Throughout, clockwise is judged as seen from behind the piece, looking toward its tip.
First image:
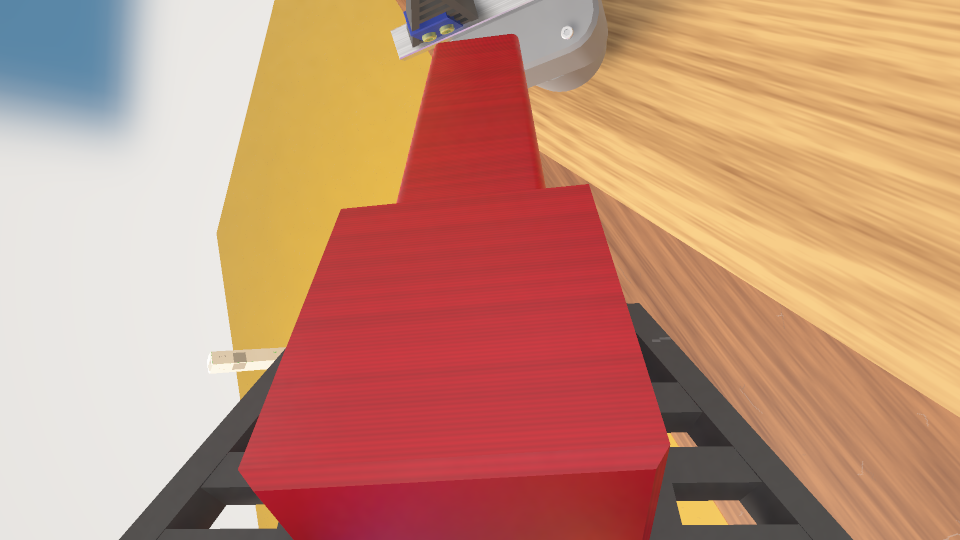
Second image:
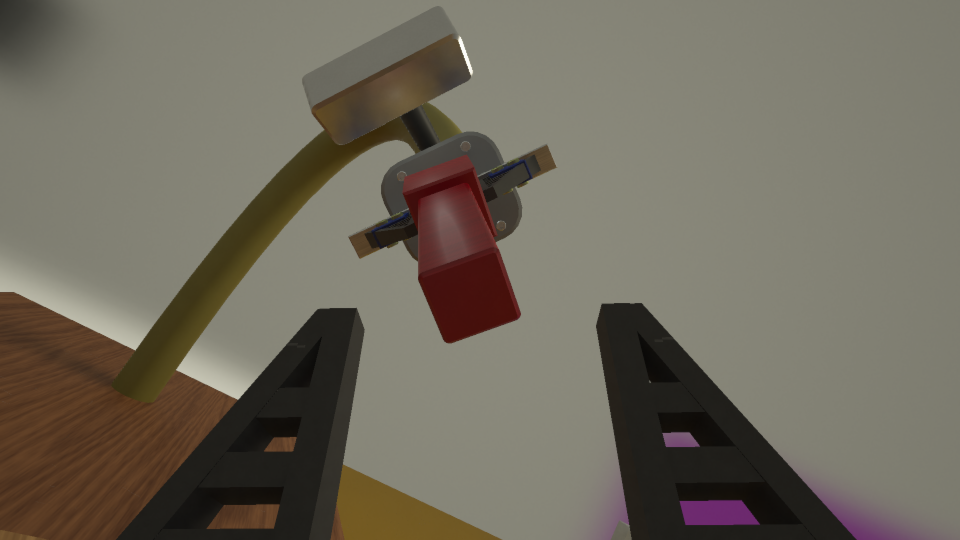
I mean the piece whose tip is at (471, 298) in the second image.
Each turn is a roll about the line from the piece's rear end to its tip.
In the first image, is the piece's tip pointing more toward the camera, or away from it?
Away
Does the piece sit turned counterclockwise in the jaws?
Yes
